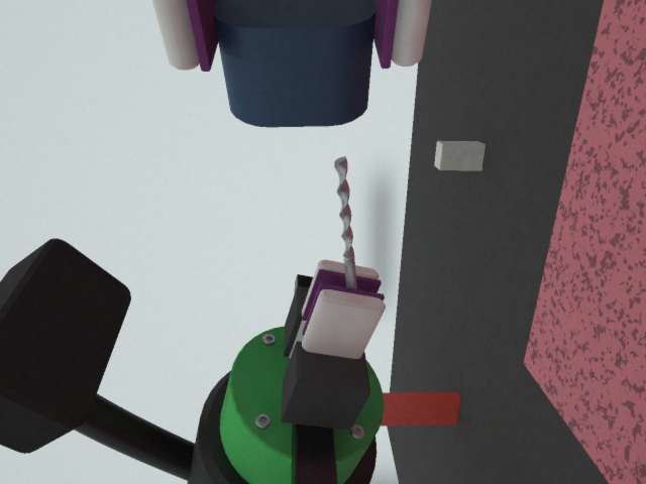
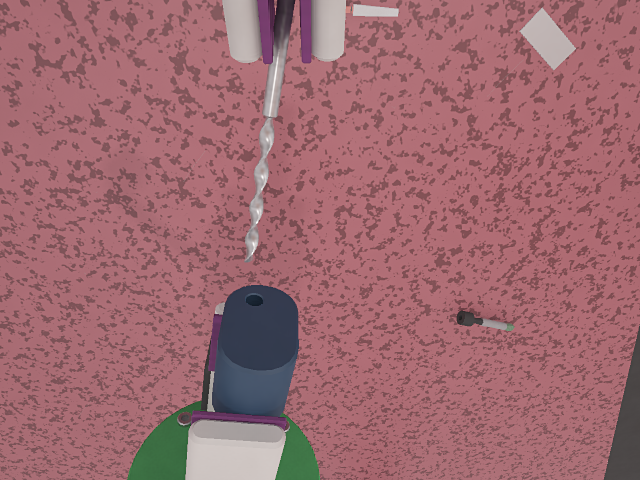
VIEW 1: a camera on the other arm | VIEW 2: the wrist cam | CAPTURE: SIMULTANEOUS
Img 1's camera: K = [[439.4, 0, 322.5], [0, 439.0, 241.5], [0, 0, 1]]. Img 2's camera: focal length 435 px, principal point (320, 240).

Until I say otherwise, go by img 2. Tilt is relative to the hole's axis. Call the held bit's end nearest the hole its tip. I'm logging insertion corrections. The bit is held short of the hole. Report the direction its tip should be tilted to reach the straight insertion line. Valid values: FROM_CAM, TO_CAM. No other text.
FROM_CAM
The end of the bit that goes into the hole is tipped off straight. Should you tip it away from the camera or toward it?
away
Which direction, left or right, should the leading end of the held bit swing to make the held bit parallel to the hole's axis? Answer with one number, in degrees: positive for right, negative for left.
0
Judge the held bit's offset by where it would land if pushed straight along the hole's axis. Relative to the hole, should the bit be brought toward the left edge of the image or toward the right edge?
It should be brought toward the right edge.
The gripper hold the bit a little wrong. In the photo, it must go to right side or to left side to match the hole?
Right side
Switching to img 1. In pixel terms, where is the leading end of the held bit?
(340, 159)
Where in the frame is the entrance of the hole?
(337, 108)
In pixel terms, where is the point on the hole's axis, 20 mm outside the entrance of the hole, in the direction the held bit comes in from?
(335, 184)
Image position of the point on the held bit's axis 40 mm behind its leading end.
(350, 272)
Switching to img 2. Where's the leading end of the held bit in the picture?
(248, 260)
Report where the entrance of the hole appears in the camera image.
(254, 299)
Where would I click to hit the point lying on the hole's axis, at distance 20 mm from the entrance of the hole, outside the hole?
(265, 228)
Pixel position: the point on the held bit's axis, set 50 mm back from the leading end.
(284, 14)
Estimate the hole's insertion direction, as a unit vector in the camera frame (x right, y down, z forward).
[-0.20, 0.83, 0.53]
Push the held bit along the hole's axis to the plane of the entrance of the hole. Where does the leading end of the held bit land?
(243, 296)
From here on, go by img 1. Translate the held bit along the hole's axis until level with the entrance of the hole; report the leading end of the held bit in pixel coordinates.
(342, 116)
